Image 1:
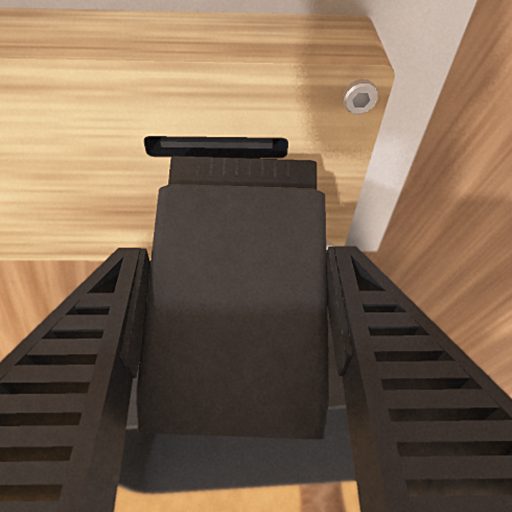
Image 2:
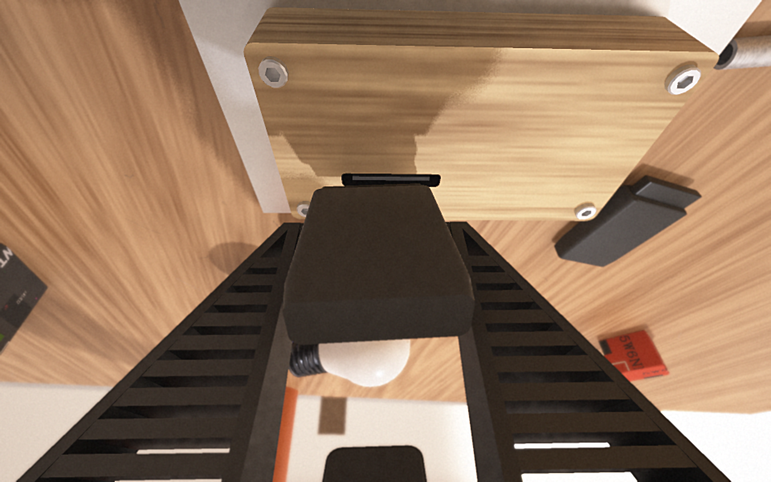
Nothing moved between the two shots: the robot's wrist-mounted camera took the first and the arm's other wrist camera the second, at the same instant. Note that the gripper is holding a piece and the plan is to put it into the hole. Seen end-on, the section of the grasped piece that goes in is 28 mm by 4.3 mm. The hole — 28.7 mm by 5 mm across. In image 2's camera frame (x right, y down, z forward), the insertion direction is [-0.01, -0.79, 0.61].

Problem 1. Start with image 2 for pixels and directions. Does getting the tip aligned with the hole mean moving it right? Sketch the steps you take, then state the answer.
Tip at (372, 191), hole at (391, 180)
Gap along the axis ≈ 4.9 mm
Pushed straight in, it lands at (372, 180)
Its miss has a component of 18.7 px left
Scale that way ≈ 3.45 px/mm
Offset = 18.7 / 3.45 = 5.4 mm
Final answer: Yes
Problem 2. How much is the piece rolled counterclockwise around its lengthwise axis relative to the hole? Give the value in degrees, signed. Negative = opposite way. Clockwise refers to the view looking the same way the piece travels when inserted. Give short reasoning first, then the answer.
Across its tip, its midline runs from (321, 193) to (421, 190)
Matched to the hole, that would run from (321, 192) to (421, 191)
So it's rolled about 1° counterclockwise
Final answer: 1
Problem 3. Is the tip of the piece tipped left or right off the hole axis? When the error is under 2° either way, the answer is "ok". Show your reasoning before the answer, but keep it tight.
Tip at (372, 191)
30 mm back along its center line: (375, 251)
If it were straight, that would be at (370, 285)
The difference has a component of 6.5 px right
At about 4.68 px/mm, that's 6.5 / 4.68 = 1.4 mm
Its tail end leans asin(1.4 / 30) = 3° that way, so its tip points left
Final answer: Left
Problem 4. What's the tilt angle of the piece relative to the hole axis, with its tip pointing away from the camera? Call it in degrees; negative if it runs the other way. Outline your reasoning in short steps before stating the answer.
If it were straight, the piece would be seen about 44° from end-on
It's seen about 23° from end-on
Its tail end leans 44 - 23 = 21° towards the camera, so its tip points away from the camera
Final answer: 21
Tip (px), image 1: (243, 163)
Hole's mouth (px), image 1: (216, 147)
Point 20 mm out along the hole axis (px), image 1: (212, 218)
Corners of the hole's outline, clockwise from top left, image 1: (142, 135), (289, 137), (287, 158), (146, 156)
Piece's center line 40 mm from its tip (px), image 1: (234, 374)
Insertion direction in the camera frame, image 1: [-0.01, -0.79, 0.61]
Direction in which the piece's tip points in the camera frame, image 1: [0.04, -0.95, 0.30]
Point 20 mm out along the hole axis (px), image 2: (393, 233)
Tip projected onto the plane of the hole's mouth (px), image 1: (243, 148)
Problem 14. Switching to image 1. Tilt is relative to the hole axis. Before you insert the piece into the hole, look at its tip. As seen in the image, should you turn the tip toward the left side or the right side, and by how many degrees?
The left side, 2 degrees
